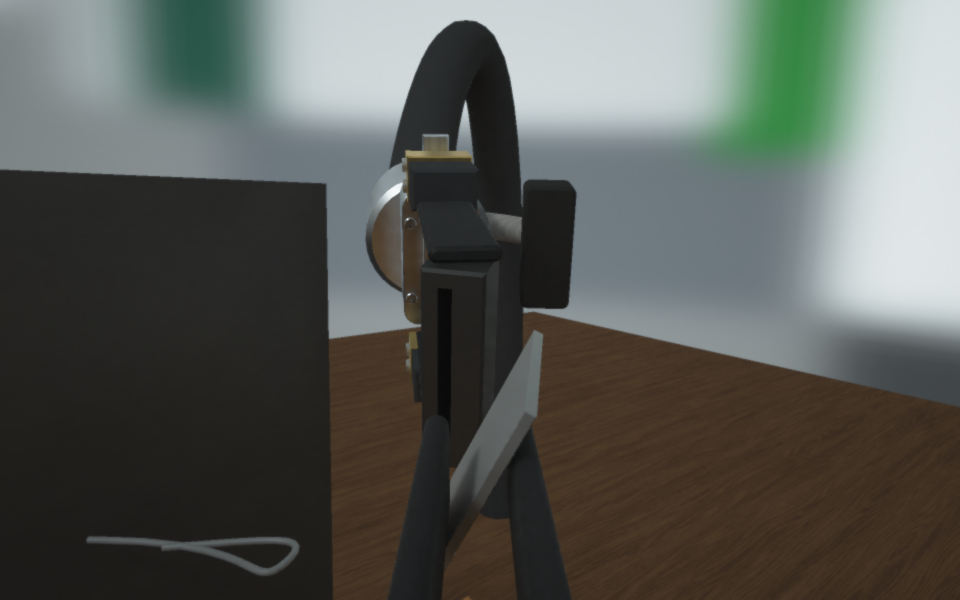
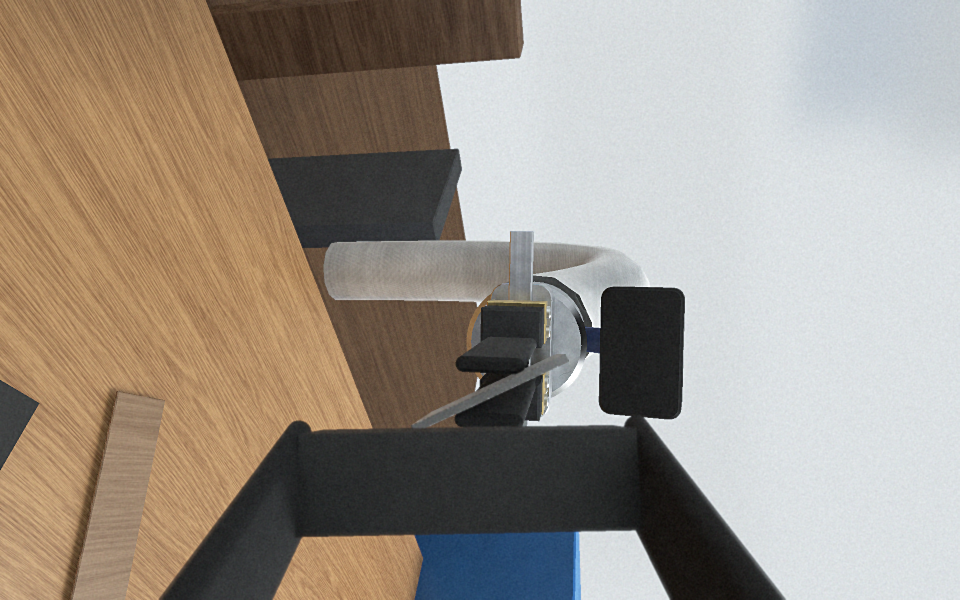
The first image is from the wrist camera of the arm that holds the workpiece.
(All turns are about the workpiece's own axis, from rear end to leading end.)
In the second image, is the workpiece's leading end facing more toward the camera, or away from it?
toward
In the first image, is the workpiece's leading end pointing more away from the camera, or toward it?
away
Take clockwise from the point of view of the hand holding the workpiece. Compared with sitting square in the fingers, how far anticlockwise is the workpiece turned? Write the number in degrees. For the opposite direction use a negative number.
-26
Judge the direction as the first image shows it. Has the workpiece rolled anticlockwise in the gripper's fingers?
no
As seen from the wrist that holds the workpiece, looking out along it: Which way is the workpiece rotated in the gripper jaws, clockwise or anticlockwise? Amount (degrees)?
26 deg clockwise
